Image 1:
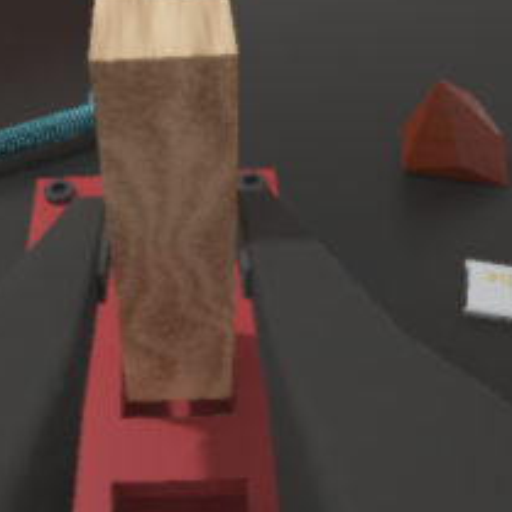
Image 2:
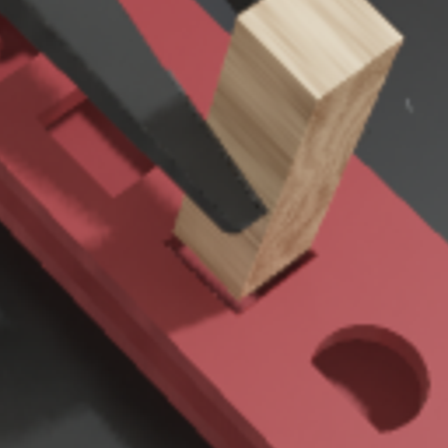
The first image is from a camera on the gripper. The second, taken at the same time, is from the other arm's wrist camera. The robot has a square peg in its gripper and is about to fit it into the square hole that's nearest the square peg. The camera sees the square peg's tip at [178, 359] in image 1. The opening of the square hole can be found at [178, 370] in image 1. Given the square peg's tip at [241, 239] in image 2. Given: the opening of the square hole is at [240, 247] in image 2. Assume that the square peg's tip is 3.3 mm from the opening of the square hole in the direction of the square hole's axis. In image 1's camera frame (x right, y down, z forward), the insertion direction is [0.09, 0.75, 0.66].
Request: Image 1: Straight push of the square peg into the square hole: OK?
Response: Not yet. Tilt the square peg's upper end 3° toward the viewer, pivoting on its bottom. Then guide it straight in.

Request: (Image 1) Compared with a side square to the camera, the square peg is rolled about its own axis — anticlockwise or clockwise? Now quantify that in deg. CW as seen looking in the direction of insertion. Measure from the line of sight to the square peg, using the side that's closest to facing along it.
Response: 1° clockwise

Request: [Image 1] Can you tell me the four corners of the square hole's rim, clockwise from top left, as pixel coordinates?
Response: [125, 329], [229, 325], [235, 413], [122, 416]

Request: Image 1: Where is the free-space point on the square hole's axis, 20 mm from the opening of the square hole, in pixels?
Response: [175, 298]

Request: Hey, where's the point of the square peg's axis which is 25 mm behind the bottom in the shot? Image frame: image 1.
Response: [174, 257]

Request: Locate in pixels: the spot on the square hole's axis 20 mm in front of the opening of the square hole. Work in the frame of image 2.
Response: [256, 189]

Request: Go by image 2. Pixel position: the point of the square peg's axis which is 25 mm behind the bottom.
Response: [267, 168]

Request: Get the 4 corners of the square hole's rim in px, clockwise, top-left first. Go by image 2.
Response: [165, 240], [243, 183], [315, 255], [237, 314]

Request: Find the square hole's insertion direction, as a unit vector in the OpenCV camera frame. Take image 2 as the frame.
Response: [-0.03, 0.43, 0.90]

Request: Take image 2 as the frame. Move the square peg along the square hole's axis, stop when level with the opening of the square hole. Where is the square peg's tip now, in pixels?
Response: [239, 248]

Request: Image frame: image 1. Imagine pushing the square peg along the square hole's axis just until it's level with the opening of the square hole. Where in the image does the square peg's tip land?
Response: [179, 370]

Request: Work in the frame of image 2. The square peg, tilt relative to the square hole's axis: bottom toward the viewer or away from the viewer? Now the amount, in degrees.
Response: 2° away

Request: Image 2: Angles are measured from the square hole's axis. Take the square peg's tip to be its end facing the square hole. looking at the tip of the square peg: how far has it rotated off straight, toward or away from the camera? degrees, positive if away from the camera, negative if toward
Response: +2°
